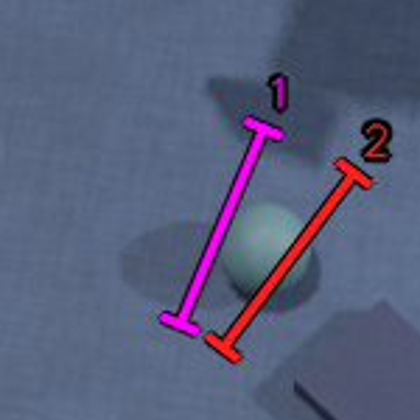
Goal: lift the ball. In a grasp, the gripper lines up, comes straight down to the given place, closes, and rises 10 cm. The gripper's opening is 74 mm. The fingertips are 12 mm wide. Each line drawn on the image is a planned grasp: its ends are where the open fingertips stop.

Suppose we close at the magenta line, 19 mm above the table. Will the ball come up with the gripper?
No
